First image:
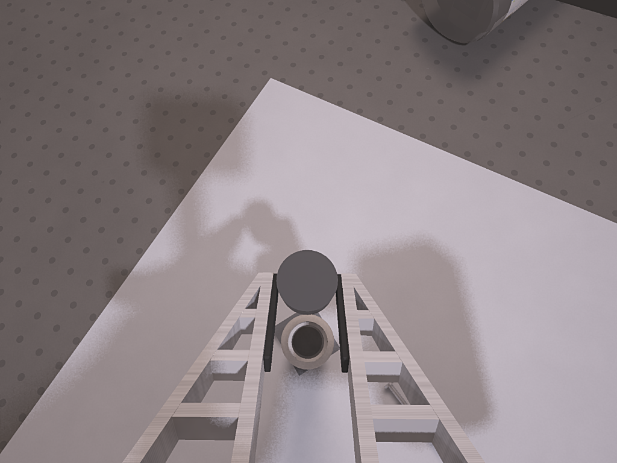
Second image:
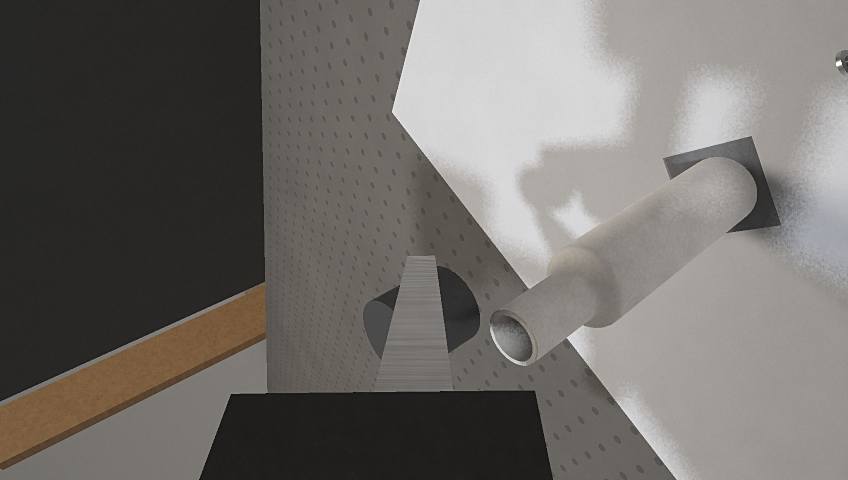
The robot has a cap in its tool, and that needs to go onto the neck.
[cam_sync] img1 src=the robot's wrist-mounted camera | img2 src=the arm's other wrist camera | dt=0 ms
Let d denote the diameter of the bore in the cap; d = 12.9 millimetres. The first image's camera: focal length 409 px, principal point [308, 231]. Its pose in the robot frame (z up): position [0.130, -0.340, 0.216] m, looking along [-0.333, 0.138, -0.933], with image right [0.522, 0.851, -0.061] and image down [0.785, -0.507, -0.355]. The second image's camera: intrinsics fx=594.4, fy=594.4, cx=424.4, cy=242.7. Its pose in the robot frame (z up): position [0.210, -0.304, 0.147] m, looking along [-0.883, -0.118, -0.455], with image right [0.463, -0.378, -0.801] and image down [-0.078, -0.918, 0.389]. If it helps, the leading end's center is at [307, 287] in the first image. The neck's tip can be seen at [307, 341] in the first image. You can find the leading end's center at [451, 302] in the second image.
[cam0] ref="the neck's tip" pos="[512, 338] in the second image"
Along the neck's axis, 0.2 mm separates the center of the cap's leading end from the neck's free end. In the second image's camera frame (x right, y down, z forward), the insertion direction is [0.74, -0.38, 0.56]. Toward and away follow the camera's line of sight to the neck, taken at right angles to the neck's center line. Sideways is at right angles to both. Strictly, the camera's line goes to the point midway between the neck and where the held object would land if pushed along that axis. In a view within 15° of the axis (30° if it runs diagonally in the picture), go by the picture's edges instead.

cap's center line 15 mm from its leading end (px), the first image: [307, 281]
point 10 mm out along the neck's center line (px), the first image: [307, 341]
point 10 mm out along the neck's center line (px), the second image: [476, 363]
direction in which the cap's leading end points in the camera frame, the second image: [0.74, -0.38, 0.56]
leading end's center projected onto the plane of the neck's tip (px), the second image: [452, 301]
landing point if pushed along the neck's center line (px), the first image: [307, 287]
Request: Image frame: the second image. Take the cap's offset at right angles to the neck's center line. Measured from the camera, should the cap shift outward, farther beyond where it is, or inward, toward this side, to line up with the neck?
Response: Inward
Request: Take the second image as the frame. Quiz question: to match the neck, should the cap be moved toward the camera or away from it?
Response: Toward it
